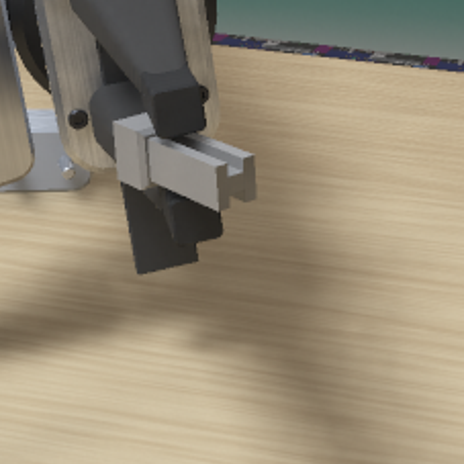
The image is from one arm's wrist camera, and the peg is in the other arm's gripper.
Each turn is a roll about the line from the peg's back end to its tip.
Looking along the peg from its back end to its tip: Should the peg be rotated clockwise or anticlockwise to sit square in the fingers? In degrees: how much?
clockwise, 4°
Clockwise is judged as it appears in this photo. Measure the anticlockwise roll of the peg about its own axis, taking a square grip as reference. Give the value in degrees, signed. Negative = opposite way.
-4
